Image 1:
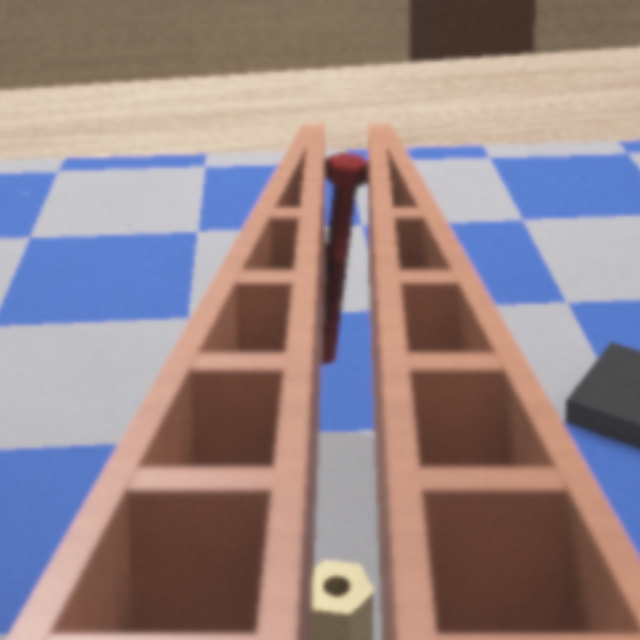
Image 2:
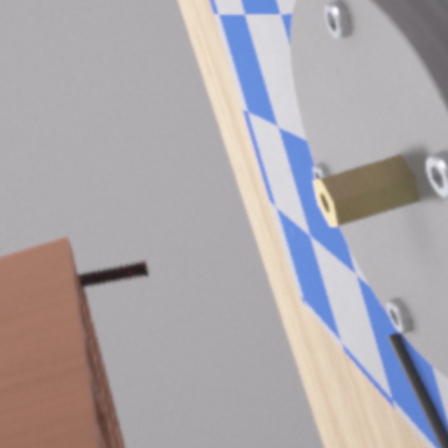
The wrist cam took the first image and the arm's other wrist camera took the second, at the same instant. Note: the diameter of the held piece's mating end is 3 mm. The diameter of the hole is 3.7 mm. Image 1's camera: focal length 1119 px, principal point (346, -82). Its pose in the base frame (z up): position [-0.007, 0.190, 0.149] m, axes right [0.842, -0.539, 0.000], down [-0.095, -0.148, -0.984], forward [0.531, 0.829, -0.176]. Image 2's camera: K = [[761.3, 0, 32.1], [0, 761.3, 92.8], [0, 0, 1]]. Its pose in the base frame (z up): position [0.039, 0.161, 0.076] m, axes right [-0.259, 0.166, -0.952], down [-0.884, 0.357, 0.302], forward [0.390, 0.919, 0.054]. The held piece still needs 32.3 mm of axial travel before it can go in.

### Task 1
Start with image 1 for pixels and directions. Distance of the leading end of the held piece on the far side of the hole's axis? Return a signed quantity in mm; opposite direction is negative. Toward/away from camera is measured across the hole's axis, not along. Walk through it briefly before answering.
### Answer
Image 1: tip at (323, 358), hole at (336, 586)
Image 2: tip at (147, 268), hole at (324, 203)
Let g be the gap along the axis, d the offset away from image 1's camera, and s the offset to the right in image 1
s ≈ -1.5 mm
In image 1 it looks 23.6 mm out along the axis: 0.76 g + 0.66 d = 23.6
In image 2 it looks 31.2 mm out along the axis: 0.97 g + 0.23 d - 0.1 s = 31.2
Solving: g = 32.4 mm, d = -1.5 mm
Final answer: -1.5
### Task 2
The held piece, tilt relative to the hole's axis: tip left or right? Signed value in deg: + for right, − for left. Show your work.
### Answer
Tip at (323, 358)
20 mm back along its center line: (343, 203)
If it were straight, that would be at (323, 202)
The difference has a component of 19.7 px right
At about 8.5 px/mm, that's 19.7 / 8.5 = 2.3 mm
Its rear end leans asin(2.3 / 20) = 7° that way, so its tip points left
Final answer: -7
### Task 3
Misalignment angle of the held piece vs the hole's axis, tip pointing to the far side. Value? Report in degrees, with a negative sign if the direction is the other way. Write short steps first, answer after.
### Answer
If it were straight, the held piece would be seen about 58° from end-on
It's seen about 58° from end-on
Its rear end leans 58 - 58 = 0°
Final answer: 0
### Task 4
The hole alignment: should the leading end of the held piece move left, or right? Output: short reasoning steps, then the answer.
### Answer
Tip at (323, 358), hole at (336, 586)
Gap along the axis ≈ 32.3 mm
Pushed straight in, it lands at (324, 593)
Its miss has a component of 12.0 px left
Scale that way ≈ 7.91 px/mm
Offset = 12.0 / 7.91 = 1.5 mm
Final answer: right
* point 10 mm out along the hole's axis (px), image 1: (336, 515)
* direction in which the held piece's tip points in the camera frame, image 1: [-0.12, 0.98, 0.18]
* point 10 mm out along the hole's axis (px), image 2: (268, 220)
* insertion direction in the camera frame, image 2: [0.95, -0.30, -0.05]
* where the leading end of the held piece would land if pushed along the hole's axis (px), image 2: (329, 213)
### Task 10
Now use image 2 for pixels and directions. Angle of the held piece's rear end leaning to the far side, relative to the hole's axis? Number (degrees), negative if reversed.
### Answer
-3
